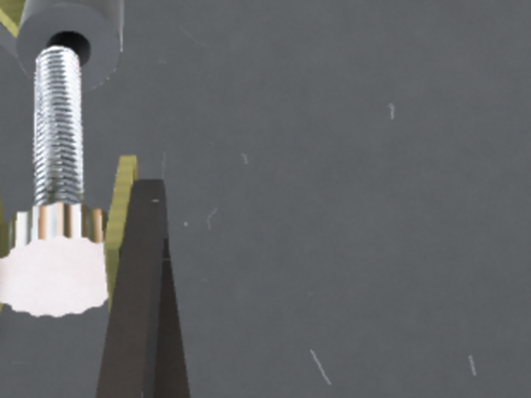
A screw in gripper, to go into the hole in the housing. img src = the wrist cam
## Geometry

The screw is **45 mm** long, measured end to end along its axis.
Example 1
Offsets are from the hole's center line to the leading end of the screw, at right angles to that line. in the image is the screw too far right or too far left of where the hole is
too far left

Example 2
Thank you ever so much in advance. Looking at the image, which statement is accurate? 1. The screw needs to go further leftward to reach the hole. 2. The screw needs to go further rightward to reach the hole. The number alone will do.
2

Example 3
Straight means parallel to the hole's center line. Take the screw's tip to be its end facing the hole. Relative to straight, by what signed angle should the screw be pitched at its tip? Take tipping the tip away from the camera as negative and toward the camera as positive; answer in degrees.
-9°

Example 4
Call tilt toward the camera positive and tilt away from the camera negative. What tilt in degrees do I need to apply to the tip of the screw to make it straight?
-9°

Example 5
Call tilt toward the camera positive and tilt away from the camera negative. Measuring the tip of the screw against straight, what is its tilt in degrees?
+9°

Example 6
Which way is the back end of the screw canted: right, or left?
It's canted right.
